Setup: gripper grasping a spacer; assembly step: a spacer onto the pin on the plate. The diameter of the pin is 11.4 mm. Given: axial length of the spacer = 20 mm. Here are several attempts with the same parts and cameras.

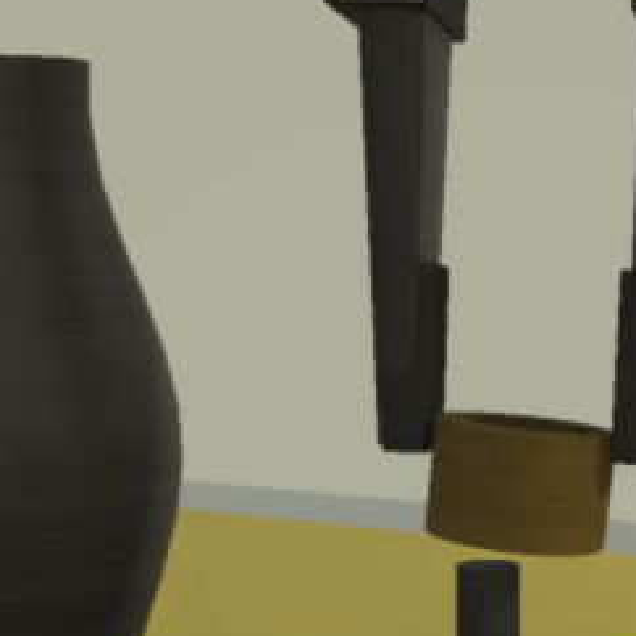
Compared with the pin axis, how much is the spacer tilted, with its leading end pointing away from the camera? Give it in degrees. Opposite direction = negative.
-1
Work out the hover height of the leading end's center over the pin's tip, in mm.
5.5 mm

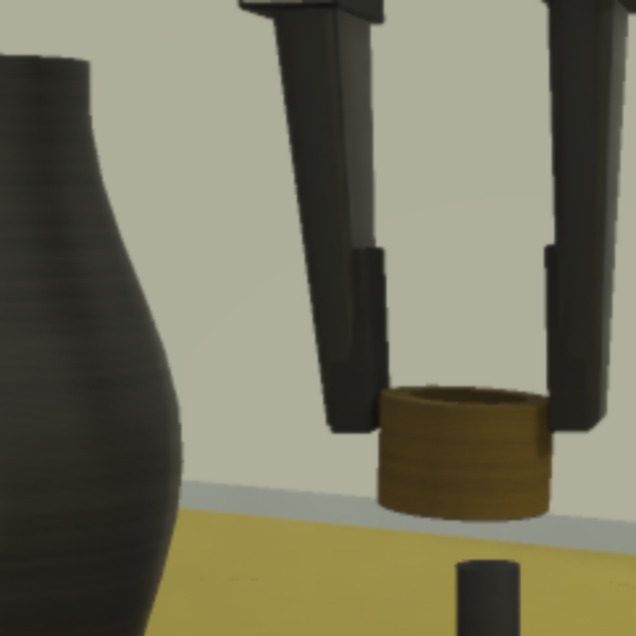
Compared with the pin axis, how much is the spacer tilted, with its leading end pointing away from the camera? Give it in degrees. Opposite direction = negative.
+1
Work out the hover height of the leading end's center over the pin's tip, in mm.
8.7 mm

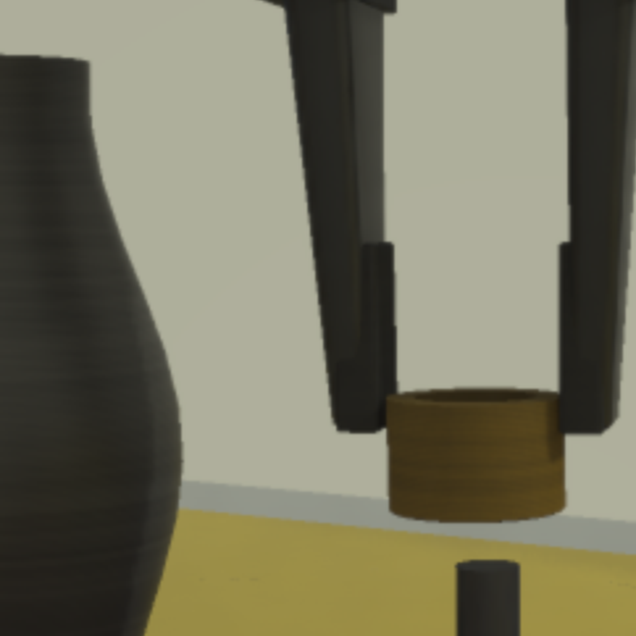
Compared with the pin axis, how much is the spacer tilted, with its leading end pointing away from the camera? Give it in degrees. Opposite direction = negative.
0
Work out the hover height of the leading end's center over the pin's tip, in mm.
9.4 mm

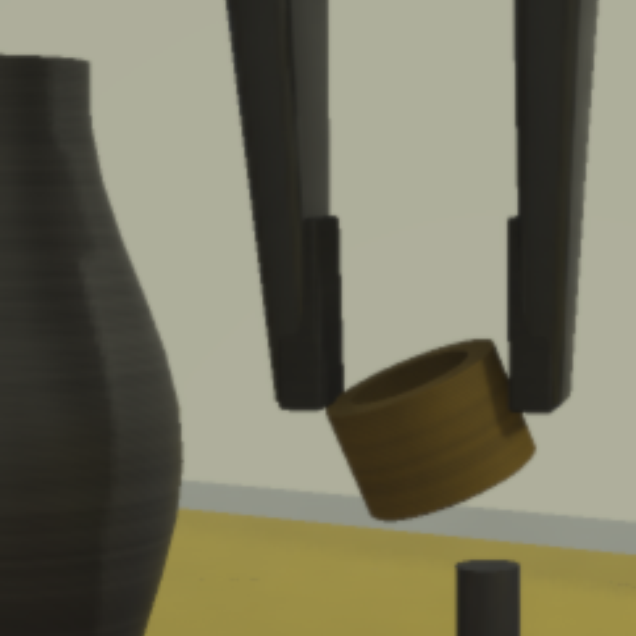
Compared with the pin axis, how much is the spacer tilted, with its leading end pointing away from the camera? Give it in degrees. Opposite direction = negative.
+8
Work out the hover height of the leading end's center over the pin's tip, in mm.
14.8 mm

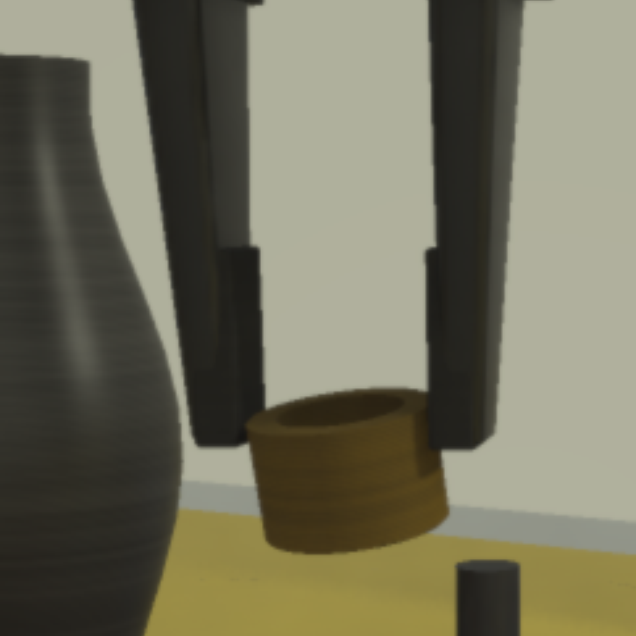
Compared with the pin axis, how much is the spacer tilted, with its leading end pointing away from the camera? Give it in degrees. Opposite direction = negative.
+6
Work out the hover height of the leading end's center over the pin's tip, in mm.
9.3 mm

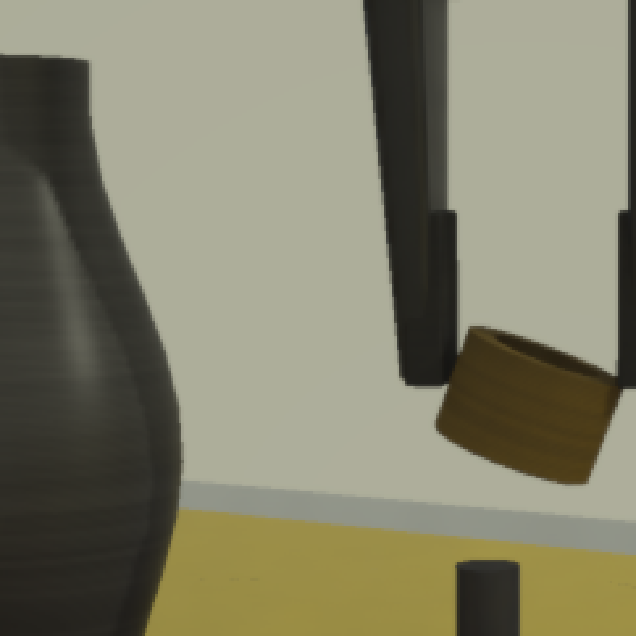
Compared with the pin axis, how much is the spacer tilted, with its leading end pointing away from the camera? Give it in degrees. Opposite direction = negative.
+3
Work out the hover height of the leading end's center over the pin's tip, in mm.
15.5 mm

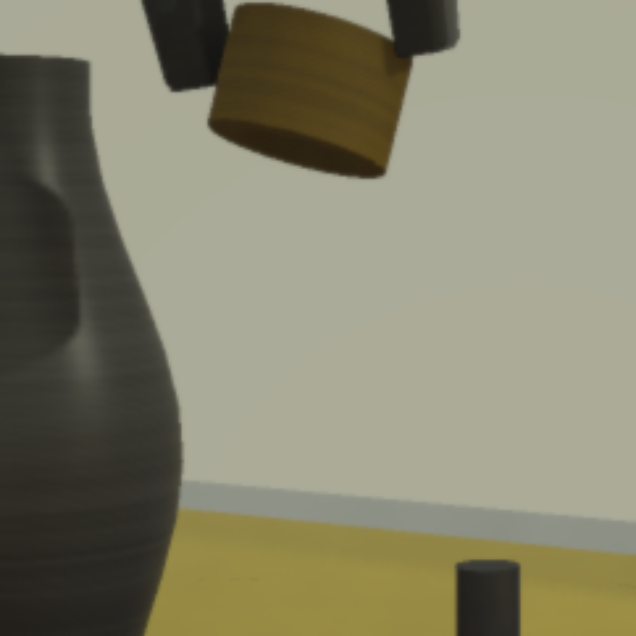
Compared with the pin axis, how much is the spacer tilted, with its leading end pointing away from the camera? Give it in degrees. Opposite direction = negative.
-9
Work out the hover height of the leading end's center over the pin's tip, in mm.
71.0 mm

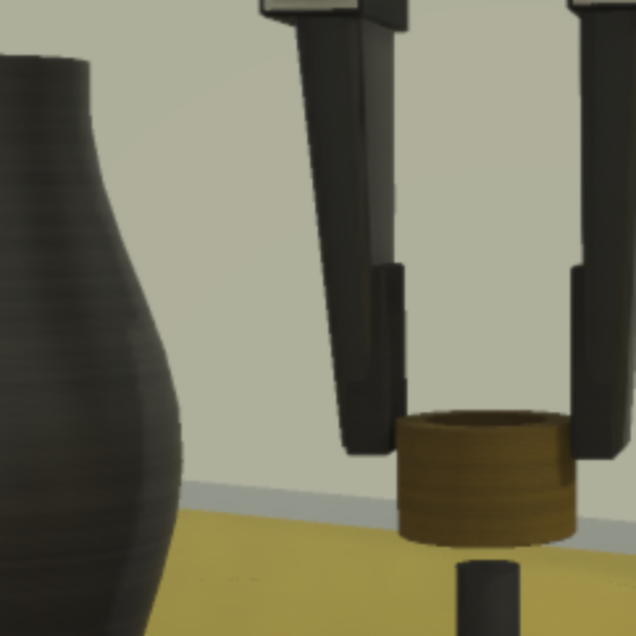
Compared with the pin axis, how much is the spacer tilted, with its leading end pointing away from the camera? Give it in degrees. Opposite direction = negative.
0
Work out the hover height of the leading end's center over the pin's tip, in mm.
5.8 mm
